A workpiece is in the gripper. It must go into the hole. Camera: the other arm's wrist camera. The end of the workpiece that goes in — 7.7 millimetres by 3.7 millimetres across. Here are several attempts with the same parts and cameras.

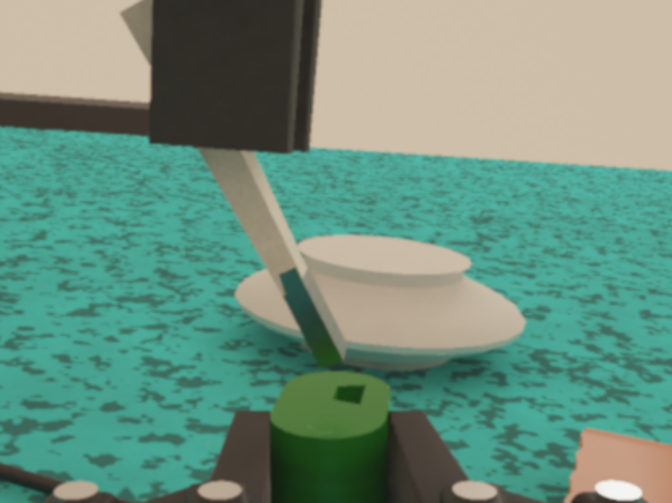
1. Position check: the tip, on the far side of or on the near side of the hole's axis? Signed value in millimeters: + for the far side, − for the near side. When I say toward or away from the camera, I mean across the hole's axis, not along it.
-2.2

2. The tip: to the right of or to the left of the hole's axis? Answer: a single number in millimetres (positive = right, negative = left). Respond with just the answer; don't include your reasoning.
-2.2

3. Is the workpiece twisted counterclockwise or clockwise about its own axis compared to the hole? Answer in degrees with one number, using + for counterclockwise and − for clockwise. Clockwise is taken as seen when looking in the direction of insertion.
2

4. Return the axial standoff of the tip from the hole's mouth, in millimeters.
6.1

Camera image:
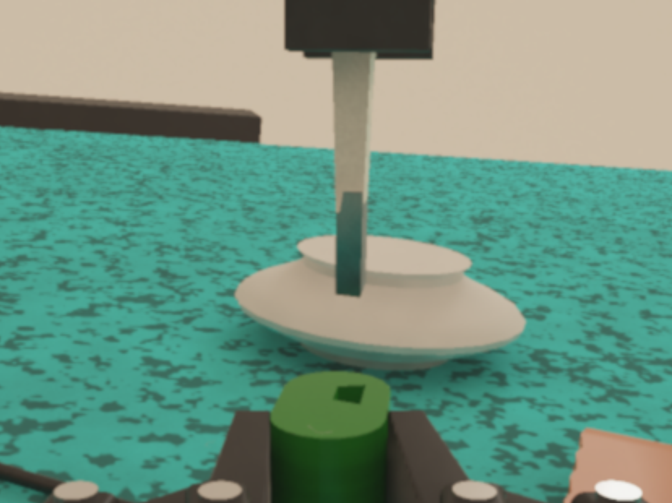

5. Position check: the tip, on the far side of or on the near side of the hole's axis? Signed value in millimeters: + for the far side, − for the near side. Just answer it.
0.0

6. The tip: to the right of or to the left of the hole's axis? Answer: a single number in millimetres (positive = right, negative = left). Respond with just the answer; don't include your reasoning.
0.0

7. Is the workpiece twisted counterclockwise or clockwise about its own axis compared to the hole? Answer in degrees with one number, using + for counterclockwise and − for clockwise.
0

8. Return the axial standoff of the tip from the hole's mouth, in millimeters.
15.5

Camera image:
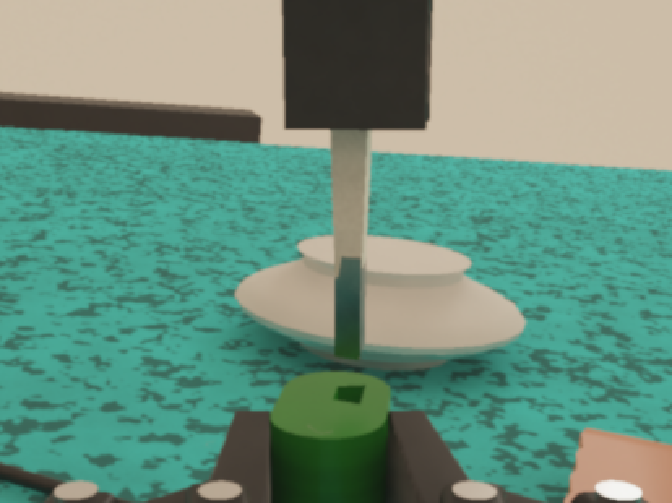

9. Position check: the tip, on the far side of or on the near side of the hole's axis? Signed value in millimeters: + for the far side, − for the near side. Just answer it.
0.0

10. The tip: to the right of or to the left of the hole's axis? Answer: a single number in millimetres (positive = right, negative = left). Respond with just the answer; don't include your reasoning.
0.0

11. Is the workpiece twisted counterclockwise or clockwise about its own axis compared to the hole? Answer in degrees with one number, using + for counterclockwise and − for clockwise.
0

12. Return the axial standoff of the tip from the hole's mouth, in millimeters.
6.4

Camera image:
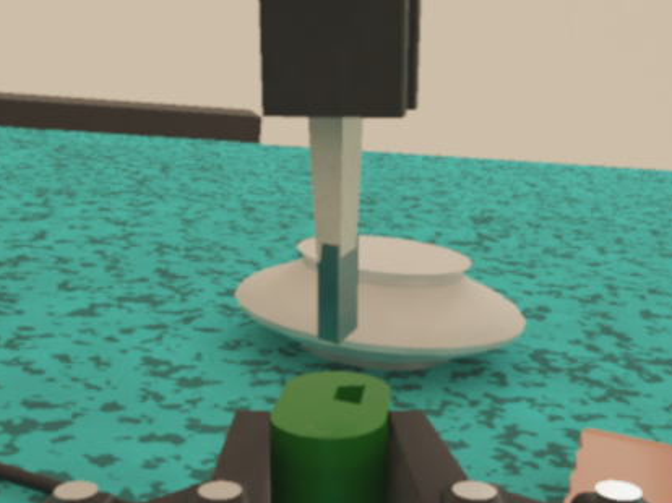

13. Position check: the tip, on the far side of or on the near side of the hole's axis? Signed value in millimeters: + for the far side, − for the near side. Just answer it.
2.8

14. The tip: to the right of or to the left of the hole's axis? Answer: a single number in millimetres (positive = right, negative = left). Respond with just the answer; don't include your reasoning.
-1.9

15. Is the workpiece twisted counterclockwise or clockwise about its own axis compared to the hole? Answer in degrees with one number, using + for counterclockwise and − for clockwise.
-16

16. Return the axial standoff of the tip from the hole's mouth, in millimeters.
8.1

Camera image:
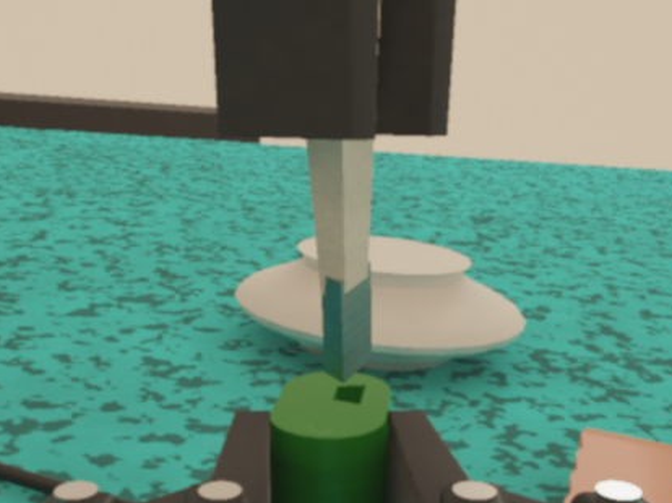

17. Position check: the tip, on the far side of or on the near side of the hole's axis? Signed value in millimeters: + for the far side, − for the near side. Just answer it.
-8.4

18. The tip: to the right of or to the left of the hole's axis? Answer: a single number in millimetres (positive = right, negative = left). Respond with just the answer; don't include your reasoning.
-0.5

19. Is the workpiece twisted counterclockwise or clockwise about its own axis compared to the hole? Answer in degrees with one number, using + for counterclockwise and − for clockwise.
-24

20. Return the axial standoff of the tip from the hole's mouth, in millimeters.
6.8

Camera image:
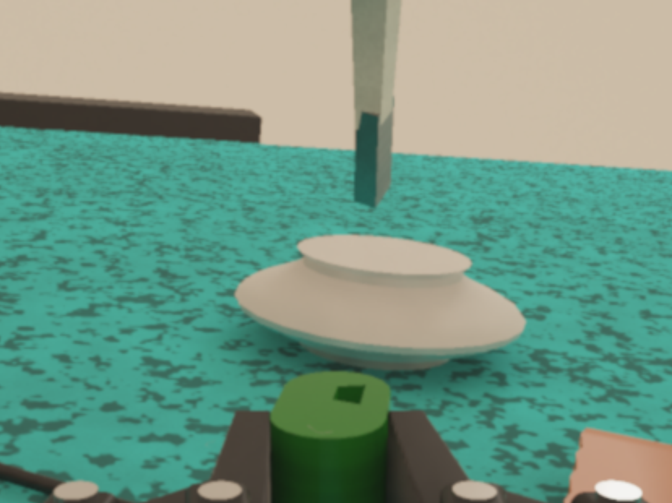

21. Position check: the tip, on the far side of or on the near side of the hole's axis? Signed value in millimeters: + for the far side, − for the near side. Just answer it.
10.0

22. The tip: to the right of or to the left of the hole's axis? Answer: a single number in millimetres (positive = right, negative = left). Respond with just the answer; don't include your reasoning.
2.9

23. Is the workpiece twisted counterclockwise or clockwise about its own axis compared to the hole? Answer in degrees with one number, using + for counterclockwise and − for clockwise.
-12

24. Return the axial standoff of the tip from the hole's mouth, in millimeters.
27.6

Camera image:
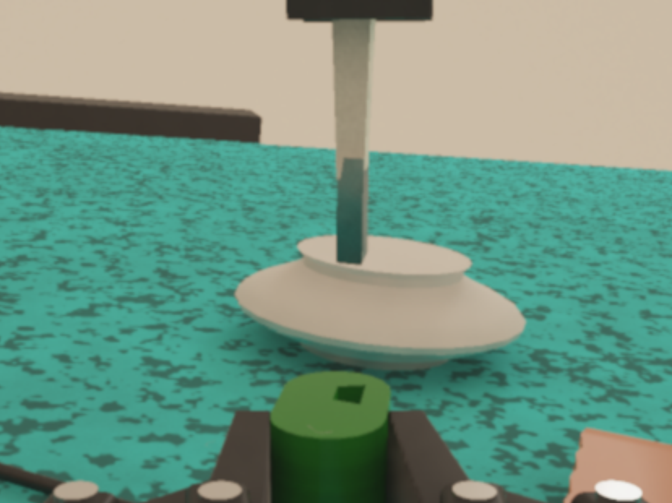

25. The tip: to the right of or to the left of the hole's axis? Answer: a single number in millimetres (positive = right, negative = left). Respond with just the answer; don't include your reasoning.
0.1

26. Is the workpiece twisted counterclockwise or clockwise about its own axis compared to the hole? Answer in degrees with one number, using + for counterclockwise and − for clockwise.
0

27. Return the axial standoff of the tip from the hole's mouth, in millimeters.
20.0

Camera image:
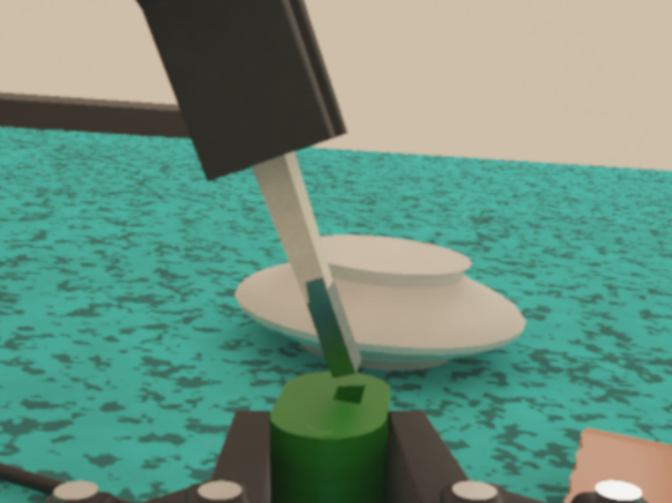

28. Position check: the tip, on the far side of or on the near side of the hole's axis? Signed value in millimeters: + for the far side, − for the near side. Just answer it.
1.8

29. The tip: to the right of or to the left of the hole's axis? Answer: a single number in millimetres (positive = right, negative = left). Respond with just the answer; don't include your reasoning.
-0.3

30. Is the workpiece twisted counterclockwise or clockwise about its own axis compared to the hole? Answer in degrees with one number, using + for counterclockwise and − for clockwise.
0

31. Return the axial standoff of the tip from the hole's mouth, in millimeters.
2.9
